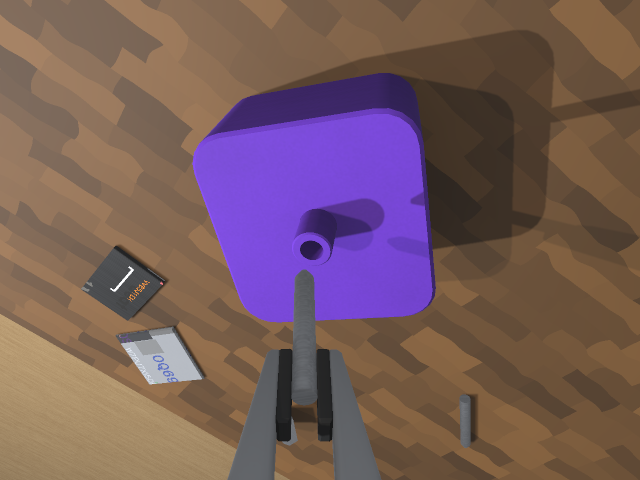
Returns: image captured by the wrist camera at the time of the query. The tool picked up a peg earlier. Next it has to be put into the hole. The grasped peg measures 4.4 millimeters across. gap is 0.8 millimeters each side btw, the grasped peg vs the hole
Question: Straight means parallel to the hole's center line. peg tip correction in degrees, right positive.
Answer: 9.1

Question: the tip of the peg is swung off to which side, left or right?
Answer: left

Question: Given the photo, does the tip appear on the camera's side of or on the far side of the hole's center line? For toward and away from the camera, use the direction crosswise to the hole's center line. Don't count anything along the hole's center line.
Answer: camera's side

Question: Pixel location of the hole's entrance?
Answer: (311, 250)

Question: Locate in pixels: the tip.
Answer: (304, 272)

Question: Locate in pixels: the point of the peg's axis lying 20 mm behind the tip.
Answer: (304, 337)

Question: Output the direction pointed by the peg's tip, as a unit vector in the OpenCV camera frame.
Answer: [0.00, -0.55, 0.84]

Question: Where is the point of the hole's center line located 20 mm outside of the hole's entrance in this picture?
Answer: (297, 304)

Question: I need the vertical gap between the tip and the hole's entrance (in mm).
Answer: 10.7

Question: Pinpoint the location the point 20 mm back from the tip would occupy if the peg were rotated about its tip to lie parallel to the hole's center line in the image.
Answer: (287, 335)

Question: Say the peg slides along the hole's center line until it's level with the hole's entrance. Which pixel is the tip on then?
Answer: (311, 246)
